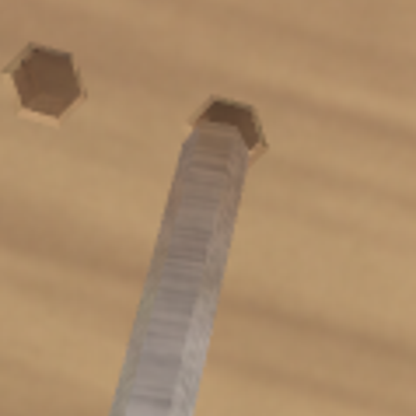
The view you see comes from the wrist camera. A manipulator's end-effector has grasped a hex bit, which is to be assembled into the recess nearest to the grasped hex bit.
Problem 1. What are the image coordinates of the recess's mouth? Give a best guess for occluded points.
x=224, y=137
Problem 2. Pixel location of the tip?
x=217, y=146
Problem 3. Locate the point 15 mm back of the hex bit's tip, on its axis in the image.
x=185, y=274
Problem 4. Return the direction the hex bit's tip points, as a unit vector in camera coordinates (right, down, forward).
[0.02, -0.62, 0.79]
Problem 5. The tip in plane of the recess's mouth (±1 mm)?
No
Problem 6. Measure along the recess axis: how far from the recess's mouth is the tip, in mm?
6.0 mm
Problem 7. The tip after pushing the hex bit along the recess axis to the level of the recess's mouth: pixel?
x=232, y=124
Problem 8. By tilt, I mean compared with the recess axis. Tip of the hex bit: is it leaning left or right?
Left.
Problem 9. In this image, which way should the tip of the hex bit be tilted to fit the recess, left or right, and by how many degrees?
Right, 1.9 degrees
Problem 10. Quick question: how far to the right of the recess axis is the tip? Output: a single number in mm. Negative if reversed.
0.6
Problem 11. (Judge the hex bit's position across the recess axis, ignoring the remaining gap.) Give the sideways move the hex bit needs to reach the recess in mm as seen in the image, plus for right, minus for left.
-0.6 mm
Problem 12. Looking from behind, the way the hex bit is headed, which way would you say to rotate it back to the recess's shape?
Clockwise.
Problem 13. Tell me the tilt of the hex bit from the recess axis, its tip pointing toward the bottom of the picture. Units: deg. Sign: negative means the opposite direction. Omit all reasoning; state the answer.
-16.8
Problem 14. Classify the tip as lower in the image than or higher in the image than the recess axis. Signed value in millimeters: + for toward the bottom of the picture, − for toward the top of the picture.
-0.9
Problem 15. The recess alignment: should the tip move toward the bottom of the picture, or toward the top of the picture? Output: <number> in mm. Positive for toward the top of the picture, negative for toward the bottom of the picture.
-0.9
